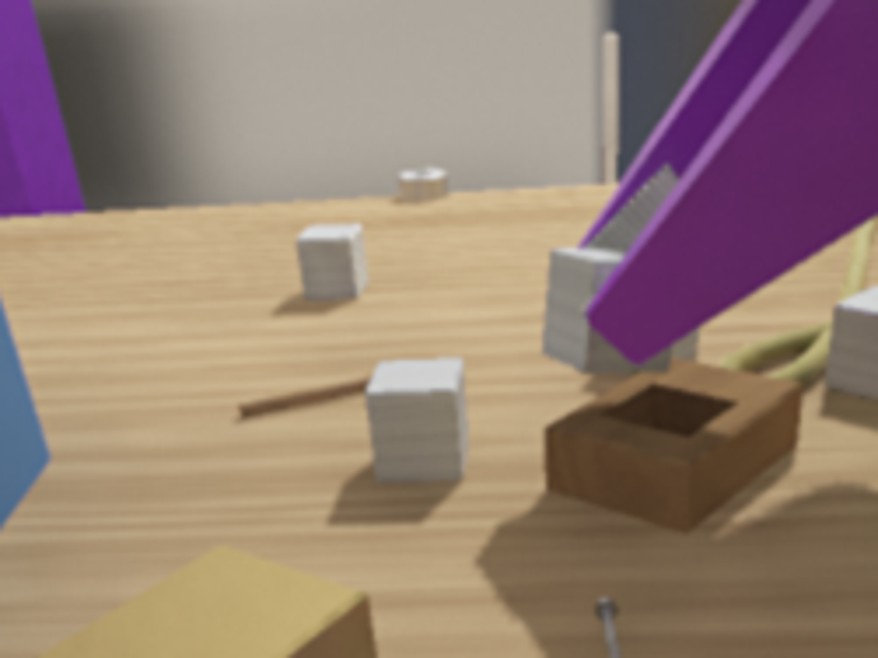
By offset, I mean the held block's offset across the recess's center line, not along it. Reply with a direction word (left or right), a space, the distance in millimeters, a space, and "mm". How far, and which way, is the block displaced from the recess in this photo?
left 14 mm
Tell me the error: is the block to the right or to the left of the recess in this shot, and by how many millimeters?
To the left, 14 millimeters
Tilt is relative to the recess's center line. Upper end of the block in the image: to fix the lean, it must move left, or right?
left
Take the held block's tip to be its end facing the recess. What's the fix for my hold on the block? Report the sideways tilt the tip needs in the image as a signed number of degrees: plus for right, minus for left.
6°
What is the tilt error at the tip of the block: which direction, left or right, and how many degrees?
Left, 6°
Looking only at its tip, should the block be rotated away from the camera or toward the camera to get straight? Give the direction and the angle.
Away from the camera, 10°
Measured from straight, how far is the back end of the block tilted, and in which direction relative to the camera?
10°, away from the camera
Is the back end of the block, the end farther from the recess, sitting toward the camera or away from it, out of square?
Away from it
